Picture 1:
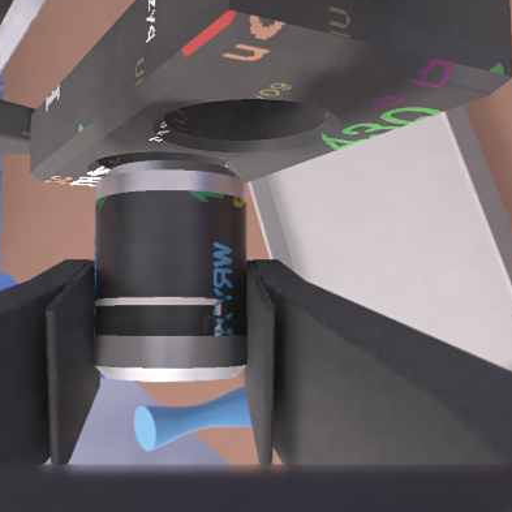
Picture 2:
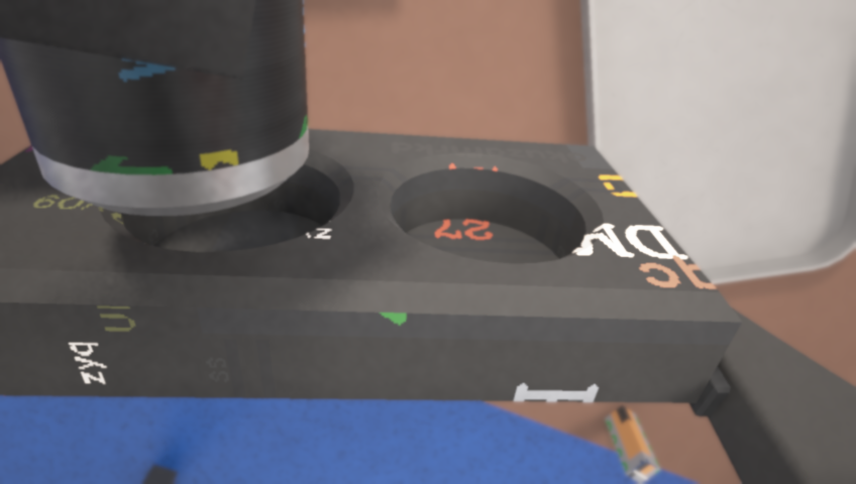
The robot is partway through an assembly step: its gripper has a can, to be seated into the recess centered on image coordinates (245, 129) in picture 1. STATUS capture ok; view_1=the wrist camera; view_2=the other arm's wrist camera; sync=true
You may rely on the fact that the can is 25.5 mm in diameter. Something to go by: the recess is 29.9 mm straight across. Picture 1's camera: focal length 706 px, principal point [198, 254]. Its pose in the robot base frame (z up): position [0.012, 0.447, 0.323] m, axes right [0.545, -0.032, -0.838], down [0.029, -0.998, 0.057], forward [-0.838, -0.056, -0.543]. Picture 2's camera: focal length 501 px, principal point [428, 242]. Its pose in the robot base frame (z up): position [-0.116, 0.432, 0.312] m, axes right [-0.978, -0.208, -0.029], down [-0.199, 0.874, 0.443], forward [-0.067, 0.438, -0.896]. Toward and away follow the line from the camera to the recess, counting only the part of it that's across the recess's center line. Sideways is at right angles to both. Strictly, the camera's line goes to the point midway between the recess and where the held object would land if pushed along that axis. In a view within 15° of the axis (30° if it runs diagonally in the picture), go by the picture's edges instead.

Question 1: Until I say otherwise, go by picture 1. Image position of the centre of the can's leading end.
[171, 174]

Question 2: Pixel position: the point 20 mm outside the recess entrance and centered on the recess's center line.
[246, 238]

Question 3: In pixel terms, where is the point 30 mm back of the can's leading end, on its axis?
[170, 351]

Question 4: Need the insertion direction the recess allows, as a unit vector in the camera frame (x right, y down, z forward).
[0.00, -0.99, 0.11]

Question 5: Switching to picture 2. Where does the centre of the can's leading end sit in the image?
[189, 166]

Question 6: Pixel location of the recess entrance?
[235, 185]

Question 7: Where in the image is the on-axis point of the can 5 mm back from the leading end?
[181, 121]

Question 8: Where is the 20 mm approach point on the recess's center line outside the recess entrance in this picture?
[215, 39]

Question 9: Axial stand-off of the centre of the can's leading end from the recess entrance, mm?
9.9 mm

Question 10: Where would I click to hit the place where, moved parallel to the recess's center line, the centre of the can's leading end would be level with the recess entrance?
[203, 242]

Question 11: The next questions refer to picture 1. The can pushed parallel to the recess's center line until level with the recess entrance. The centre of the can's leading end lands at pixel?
[171, 118]

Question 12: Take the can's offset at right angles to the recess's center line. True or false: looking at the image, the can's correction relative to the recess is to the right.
True

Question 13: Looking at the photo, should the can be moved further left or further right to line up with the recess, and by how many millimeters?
Further right, 13.2 mm

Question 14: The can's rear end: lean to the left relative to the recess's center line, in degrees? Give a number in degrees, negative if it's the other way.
0

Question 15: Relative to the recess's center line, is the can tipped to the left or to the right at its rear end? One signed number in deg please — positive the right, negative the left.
0

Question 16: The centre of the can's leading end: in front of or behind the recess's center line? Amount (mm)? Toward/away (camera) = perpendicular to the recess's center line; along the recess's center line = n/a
In front, 6.9 mm

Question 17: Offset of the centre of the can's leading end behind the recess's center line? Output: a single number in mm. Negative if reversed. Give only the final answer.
-6.9

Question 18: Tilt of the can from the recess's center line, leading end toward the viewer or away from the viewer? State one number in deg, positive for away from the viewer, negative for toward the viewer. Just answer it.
0

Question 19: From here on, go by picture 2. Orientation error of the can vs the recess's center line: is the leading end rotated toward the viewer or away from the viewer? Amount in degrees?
0 deg
